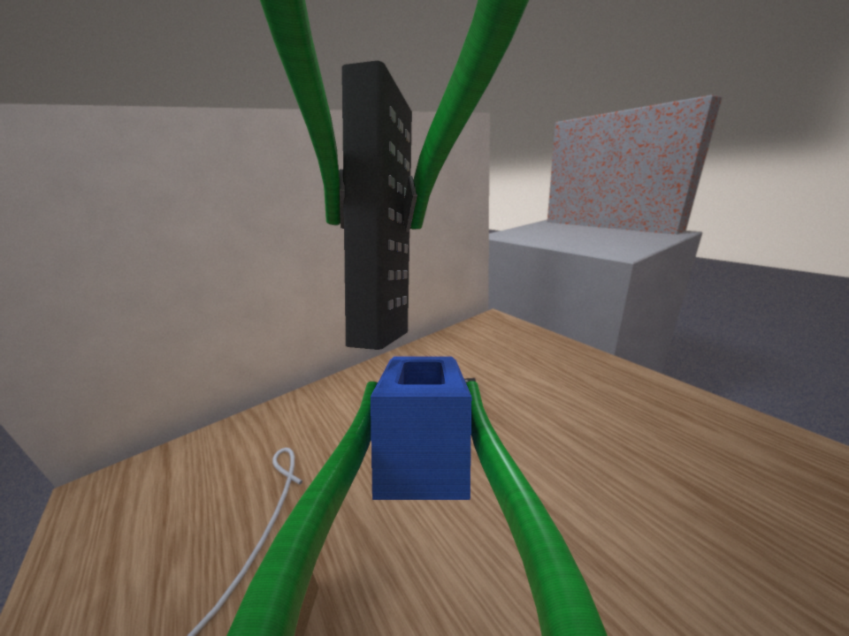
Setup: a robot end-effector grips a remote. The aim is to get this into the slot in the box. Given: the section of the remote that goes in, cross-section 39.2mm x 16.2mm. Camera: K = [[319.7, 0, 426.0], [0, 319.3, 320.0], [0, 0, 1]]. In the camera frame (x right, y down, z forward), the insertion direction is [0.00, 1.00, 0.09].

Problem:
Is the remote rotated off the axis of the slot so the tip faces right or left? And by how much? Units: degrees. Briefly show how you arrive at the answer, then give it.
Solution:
Tip at (380, 338)
50 mm back along its center line: (380, 225)
If it were straight, that would be at (378, 226)
The difference has a component of 2.6 px right
At about 2.31 px/mm, that's 2.6 / 2.31 = 1.1 mm
Its rear end leans asin(1.1 / 50) = 1° that way, so its tip points left
Final answer: 1° left

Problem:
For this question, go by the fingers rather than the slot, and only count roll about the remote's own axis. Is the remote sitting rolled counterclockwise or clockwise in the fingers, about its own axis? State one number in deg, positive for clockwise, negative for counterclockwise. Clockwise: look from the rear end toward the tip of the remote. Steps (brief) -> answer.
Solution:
Across its tip, its midline runs from (363, 337) to (396, 339)
Square in the fingers, that would run from (362, 338) to (397, 337)
So it's rolled about 28° clockwise
Final answer: 28

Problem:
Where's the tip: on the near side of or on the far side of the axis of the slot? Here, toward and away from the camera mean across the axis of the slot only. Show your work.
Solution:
Tip at (380, 338), slot at (422, 370)
Gap along the axis ≈ 12.6 mm
Pushed straight in, it lands at (380, 365)
Its miss has a component of 5.4 px to the far side
Scale that way ≈ 0.54 px/mm
Offset = 5.4 / 0.54 = 10.0 mm
Final answer: far side

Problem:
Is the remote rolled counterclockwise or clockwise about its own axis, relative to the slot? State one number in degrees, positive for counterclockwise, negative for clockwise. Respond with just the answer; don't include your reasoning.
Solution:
-13

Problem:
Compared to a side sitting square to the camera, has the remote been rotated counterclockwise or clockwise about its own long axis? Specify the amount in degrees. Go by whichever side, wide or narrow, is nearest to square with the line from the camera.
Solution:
21° clockwise

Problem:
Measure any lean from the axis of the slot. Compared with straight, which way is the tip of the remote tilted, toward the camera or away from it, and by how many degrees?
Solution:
Away from the camera, 4°

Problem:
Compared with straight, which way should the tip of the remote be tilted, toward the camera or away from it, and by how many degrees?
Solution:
Toward the camera, 4°

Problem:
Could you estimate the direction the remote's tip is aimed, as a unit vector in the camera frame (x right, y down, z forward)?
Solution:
[-0.03, 0.99, 0.16]

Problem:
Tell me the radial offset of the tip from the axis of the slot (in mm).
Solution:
21.2

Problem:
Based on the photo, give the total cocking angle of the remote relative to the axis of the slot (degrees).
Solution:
4
